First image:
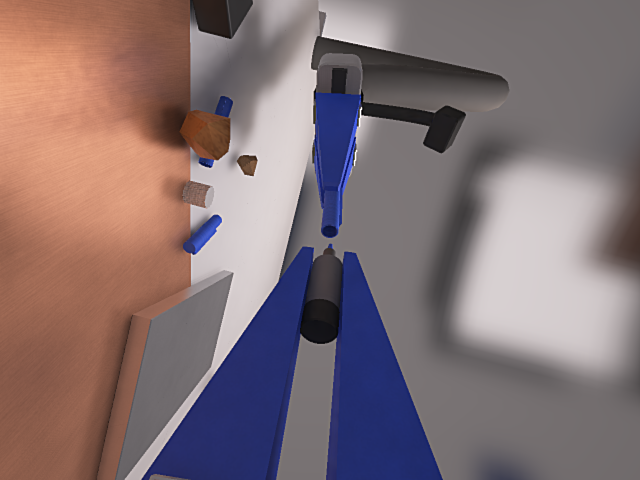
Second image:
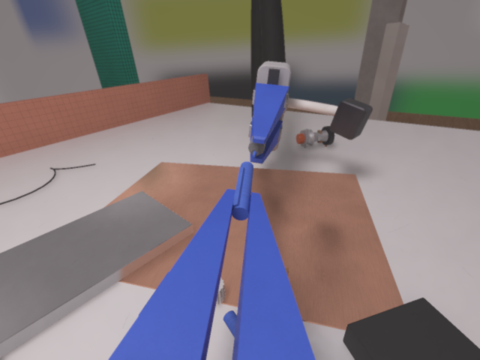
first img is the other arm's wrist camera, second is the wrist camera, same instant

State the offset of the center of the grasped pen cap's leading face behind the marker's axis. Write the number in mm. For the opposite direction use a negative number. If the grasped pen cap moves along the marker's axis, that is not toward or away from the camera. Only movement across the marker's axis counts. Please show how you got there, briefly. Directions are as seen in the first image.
The first image: leading end at x=329, y=231, marker at x=330, y=245
The second image: leading end at x=247, y=167, marker at x=253, y=156
Let g be the gap along the axis, d the offset away from the first image's camera, and s the offset to the right in the first image
s ≈ -1.6 mm
In the first image it looks 7.9 mm out along the axis: 0.59 g - 0.81 d - 0.01 s = 7.9
In the second image it looks -2.8 mm across the axis (right is positive): -0.98 d - 0.18 s = -2.8
Solving: g = 17.7 mm, d = 3.2 mm
So: +3.2
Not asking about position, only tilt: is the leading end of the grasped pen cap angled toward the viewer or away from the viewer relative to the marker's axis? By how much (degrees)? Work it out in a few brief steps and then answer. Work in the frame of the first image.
Leading end at x=329, y=231
30 mm back along its center line: x=331, y=203
If it were straight, that would be at x=333, y=206
The difference has a component of 3.2 px toward the viewer
At about 1.33 px/mm, that's 3.2 / 1.33 = 2.4 mm
Its tail end leans asin(2.4 / 30) = 5° that way, so its leading end points away from the viewer
So: 5° away
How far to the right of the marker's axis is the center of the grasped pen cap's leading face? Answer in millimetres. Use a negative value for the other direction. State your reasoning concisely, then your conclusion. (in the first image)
Leading end at x=329, y=231, marker at x=330, y=245
Gap along the axis ≈ 17.7 mm
Pushed straight on, it lands at x=327, y=249
Its miss has a component of 2.9 px to the left
Scale that way ≈ 1.84 px/mm
Offset = 2.9 / 1.84 = 1.6 mm
So: -1.6
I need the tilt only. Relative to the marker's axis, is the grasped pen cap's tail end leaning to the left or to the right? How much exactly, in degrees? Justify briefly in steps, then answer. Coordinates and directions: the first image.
Leading end at x=329, y=231
30 mm back along its center line: x=331, y=203
If it were straight, that would be at x=333, y=206
The difference has a component of 2.2 px to the left
At about 1.5 px/mm, that's 2.2 / 1.5 = 1.5 mm
Its tail end leans asin(1.5 / 30) = 3° that way, so its leading end points to the right
So: 3° left
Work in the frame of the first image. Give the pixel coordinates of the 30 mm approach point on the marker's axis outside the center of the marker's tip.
x=334, y=216
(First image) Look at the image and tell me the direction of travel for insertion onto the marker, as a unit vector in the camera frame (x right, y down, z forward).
[-0.12, 0.58, -0.81]
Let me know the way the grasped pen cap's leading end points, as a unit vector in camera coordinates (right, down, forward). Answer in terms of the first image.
[-0.08, 0.65, -0.76]
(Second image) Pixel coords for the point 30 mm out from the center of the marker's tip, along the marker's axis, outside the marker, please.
x=248, y=173
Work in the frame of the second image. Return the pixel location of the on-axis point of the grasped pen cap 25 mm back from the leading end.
x=244, y=184
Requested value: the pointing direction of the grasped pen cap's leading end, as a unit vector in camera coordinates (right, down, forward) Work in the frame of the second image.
[0.11, -0.56, 0.82]
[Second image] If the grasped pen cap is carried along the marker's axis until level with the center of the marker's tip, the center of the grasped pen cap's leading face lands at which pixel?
x=250, y=157
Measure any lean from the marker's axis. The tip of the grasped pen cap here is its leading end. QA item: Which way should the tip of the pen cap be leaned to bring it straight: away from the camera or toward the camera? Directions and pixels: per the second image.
The tip should be leaned 2° away from the camera.
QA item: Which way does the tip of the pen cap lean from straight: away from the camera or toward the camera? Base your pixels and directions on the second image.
The tip leans 2° toward the camera.
